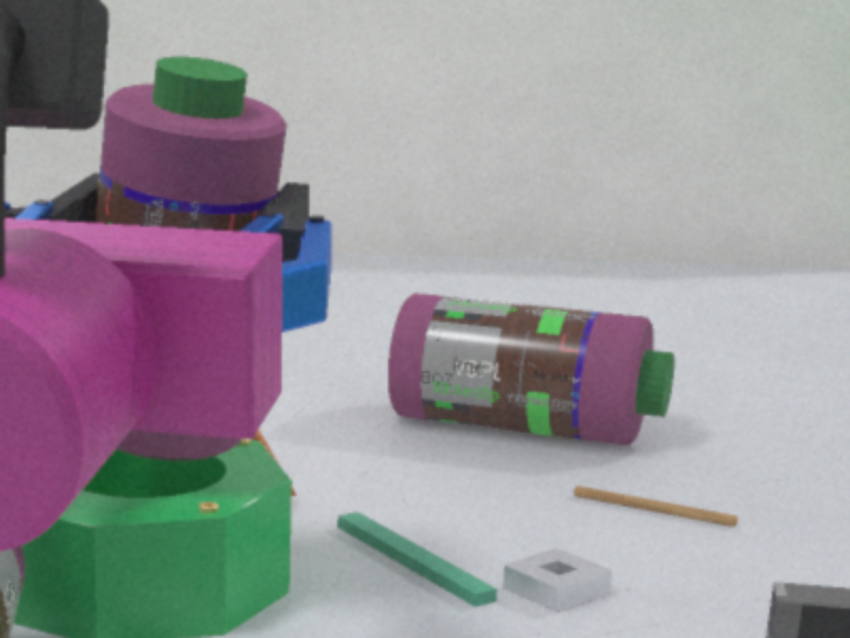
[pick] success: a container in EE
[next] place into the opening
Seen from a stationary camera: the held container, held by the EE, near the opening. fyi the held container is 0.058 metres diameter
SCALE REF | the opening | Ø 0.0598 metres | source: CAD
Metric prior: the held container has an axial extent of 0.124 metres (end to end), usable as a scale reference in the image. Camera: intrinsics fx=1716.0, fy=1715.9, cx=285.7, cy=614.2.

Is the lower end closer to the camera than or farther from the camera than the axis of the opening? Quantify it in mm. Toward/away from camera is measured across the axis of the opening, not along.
Unclear from this view: probably between 6.0 mm closer and 4.0 mm farther. A closer look or another angle would help.
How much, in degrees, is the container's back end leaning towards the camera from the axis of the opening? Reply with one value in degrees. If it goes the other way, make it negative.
+7
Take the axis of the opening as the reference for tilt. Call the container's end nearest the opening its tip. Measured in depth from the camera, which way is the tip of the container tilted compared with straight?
Away from the camera
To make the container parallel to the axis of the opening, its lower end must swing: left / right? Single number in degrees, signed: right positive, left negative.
+6
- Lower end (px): (162, 426)
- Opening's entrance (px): (142, 469)
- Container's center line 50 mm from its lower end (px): (177, 290)
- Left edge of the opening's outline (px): (57, 469)
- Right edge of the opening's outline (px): (226, 468)
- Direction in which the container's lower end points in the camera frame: [-0.14, 0.86, 0.49]
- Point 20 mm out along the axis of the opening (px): (141, 414)
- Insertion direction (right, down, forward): [-0.02, 0.92, 0.40]
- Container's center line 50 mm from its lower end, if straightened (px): (160, 285)
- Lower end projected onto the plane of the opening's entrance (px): (162, 469)
